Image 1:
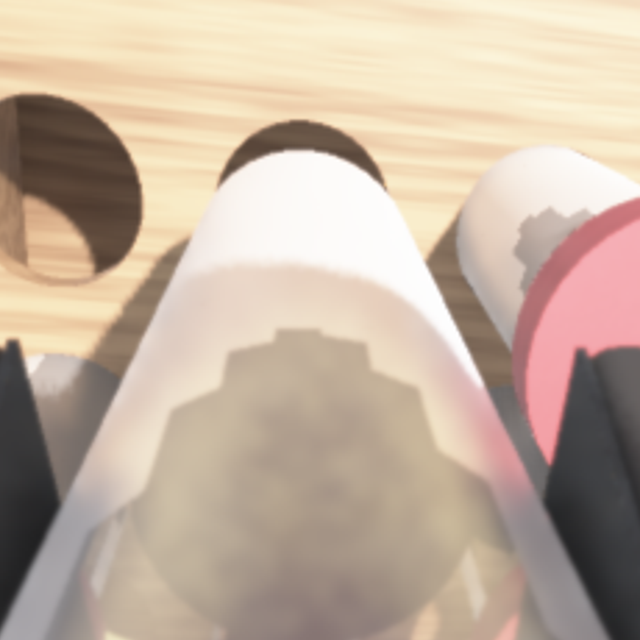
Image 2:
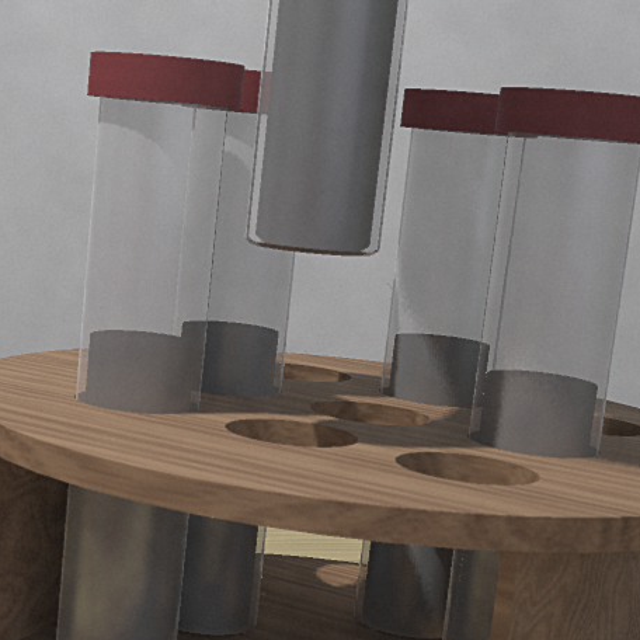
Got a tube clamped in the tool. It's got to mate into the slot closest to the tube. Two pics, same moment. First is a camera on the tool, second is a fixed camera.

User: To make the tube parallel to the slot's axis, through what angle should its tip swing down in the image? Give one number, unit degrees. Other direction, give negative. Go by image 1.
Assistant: 0
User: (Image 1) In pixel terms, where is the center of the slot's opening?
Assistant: [303, 216]
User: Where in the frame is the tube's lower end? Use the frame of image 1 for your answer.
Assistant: [304, 267]
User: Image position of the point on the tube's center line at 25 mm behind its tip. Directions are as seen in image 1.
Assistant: [305, 318]
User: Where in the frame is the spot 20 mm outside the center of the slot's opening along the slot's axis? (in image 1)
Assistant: [304, 241]
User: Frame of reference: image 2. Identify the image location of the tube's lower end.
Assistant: [311, 248]
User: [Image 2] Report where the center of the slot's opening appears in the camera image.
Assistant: [291, 432]
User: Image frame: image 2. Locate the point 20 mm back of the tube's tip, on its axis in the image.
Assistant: [322, 145]
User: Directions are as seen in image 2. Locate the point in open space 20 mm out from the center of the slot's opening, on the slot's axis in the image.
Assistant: [302, 334]
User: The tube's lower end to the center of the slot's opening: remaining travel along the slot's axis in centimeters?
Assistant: 3.70 cm
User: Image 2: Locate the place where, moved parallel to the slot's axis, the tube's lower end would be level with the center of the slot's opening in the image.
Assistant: [291, 432]
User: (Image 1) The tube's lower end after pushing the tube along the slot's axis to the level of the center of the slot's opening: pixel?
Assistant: [303, 215]
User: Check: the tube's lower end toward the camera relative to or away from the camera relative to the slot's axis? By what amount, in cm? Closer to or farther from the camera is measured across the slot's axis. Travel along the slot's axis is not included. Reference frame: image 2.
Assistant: 0.02 cm toward
